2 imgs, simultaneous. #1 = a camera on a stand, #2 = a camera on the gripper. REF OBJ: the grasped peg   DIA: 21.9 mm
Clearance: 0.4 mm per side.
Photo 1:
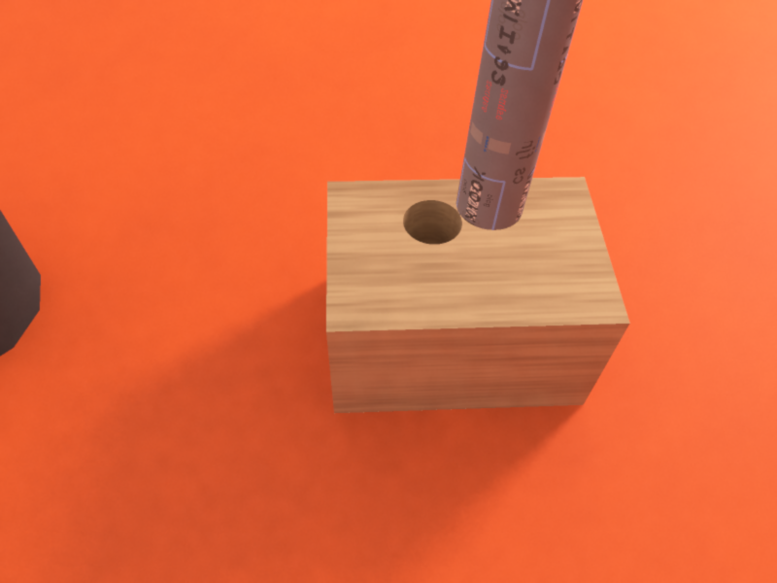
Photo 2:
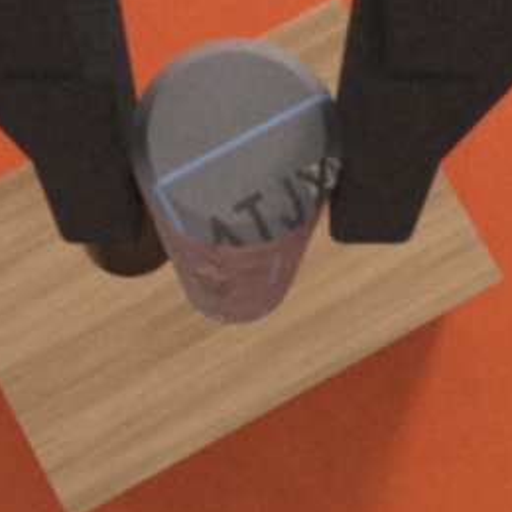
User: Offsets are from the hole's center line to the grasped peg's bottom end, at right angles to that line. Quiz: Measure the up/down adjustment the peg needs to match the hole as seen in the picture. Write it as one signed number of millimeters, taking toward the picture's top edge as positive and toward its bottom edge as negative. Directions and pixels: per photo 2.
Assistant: +11 mm

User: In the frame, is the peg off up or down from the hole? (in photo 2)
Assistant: down

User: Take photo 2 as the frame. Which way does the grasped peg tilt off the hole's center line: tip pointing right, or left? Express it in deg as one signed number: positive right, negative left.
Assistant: 0

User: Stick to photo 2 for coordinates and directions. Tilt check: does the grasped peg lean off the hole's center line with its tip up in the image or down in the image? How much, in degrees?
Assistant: 2° down

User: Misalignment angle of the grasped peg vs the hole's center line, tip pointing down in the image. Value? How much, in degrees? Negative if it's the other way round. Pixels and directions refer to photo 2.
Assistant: 2
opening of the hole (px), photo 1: (432, 221)
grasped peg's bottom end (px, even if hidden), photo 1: (488, 210)
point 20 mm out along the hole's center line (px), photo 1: (436, 184)
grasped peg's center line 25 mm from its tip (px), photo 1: (501, 150)
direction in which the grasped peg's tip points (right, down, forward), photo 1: [-0.05, 0.62, 0.79]
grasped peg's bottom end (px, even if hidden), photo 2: (236, 267)
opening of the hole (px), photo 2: (130, 224)
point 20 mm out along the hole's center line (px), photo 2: (120, 213)
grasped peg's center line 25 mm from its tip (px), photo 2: (236, 249)
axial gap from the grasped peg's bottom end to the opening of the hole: 29 mm
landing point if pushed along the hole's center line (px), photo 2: (236, 277)
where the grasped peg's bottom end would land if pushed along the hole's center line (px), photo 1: (477, 263)

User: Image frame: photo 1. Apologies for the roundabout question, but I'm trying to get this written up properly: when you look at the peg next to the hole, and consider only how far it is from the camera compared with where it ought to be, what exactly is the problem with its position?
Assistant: It's too close to the camera

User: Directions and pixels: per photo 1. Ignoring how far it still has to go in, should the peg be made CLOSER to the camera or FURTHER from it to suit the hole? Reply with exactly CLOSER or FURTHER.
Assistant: FURTHER

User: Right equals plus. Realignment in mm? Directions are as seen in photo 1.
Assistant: -19 mm
